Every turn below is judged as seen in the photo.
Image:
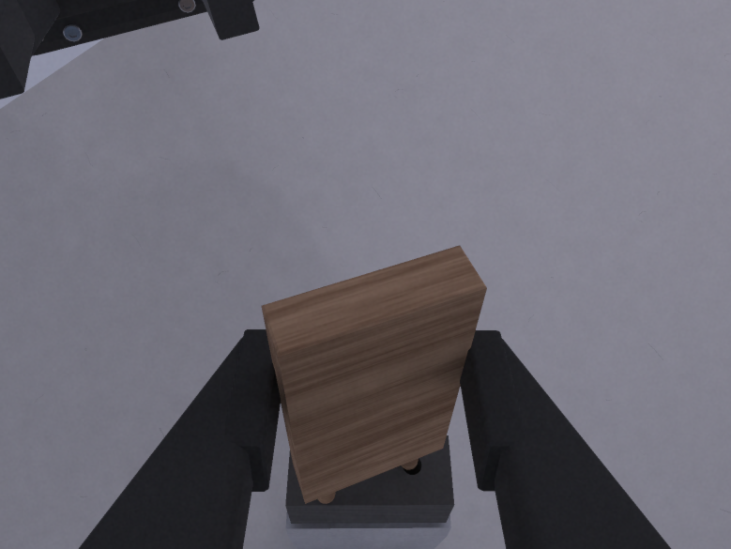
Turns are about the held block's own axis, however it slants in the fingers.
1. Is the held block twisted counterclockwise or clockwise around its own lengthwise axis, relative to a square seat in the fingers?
counterclockwise

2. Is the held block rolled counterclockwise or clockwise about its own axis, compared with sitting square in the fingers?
counterclockwise

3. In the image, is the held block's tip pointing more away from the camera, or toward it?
away
